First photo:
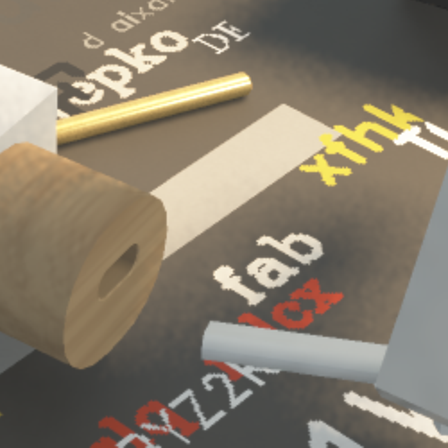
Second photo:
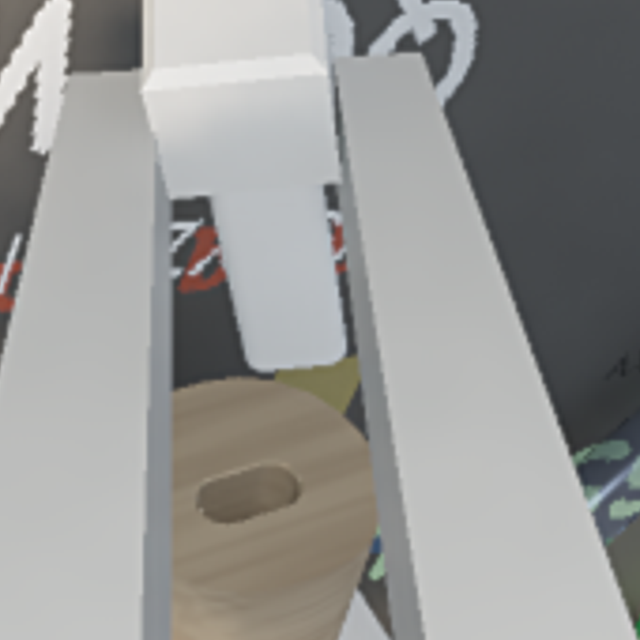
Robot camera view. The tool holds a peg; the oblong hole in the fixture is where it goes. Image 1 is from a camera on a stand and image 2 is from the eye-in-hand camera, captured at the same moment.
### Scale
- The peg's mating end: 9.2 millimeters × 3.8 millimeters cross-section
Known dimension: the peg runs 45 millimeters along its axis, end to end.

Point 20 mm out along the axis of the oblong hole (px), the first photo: [243, 328]

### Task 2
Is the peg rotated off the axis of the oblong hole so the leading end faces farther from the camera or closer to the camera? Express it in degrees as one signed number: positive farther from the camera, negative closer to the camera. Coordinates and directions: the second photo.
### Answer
16
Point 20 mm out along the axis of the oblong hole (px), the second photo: [292, 341]
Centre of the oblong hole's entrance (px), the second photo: [249, 491]
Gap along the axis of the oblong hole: 15.9 mm

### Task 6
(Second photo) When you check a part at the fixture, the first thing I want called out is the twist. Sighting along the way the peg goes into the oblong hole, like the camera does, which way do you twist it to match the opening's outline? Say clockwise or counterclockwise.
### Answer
counterclockwise

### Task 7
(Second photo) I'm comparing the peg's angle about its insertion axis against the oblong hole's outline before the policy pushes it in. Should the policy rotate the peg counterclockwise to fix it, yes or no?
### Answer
Yes.

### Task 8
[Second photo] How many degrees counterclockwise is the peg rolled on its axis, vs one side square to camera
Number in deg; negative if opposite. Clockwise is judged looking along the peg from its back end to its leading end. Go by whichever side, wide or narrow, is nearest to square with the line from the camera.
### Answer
-7
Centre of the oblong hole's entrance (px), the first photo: [118, 272]
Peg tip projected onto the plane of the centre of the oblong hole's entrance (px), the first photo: [108, 294]
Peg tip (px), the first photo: [206, 339]
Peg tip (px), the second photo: [295, 349]

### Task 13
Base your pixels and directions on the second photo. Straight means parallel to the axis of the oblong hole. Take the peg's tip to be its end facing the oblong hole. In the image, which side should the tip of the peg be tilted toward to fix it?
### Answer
Left
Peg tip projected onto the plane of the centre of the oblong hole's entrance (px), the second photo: [262, 466]
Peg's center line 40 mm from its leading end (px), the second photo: [240, 52]

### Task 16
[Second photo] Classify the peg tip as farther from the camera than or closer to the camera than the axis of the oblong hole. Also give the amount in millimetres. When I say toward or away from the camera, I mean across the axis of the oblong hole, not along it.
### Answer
Farther, 3.4 mm

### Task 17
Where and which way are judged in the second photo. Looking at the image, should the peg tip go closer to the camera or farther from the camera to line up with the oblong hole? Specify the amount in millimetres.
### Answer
Closer, 3.4 mm
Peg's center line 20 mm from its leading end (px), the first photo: [355, 360]

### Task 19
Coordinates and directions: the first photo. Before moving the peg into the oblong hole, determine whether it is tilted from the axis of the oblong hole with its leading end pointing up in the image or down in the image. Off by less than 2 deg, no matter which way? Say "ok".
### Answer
Down

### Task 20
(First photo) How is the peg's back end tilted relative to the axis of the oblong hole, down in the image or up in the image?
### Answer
Up
